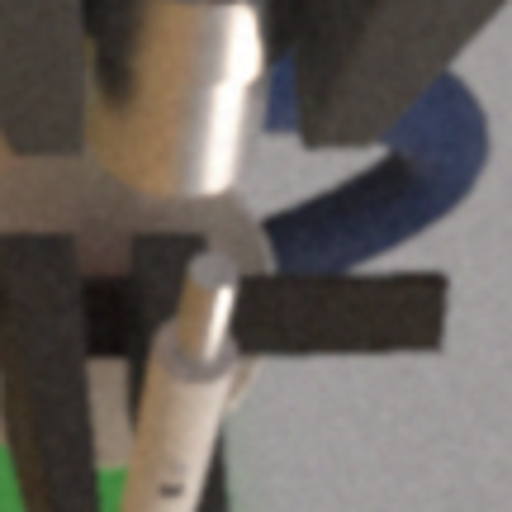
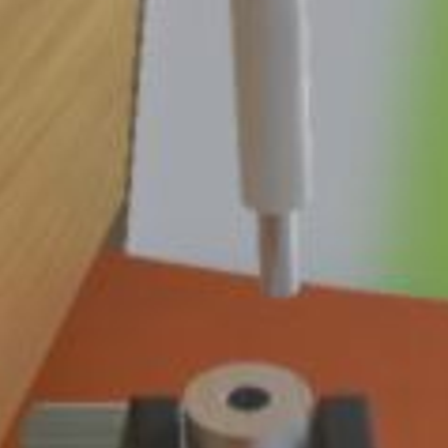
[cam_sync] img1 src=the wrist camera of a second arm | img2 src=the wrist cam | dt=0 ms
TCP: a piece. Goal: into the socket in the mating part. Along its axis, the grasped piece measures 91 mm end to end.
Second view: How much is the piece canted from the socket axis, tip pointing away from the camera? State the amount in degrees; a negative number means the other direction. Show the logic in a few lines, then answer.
Tip at [279, 288]
30 mm back along its center line: [270, 63]
If it were straight, that would be at [279, 61]
The difference has a component of 1.3 px closer to the camera
At about 3.15 px/mm, that's 1.3 / 3.15 = 0.4 mm
Its tail end leans asin(0.4 / 30) = 1° that way, so its tip points farther from the camera
So: 1
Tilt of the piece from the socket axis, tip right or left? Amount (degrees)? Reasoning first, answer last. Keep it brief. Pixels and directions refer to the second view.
Tip at [279, 288]
30 mm back along its center line: [270, 63]
If it were straight, that would be at [279, 61]
The difference has a component of 9.8 px left
At about 8.96 px/mm, that's 9.8 / 8.96 = 1.1 mm
Its tail end leans asin(1.1 / 30) = 2° that way, so its tip points right
So: right, 2 degrees
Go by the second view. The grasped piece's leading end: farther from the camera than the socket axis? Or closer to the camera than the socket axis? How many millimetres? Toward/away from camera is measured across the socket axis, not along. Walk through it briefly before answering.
Tip at [279, 288], socket at [247, 398]
Gap along the axis ≈ 12.0 mm
Pushed straight in, it lands at [279, 366]
Its miss has a component of 31.1 px farther from the camera
Scale that way ≈ 4.64 px/mm
Offset = 31.1 / 4.64 = 6.7 mm
So: farther, 6.7 mm
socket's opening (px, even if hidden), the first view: [174, 132]
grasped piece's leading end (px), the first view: [214, 271]
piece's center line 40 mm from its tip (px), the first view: [163, 483]
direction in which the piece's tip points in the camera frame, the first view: [0.09, -0.72, -0.69]
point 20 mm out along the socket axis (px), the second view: [246, 260]
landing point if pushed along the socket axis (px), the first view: [228, 185]
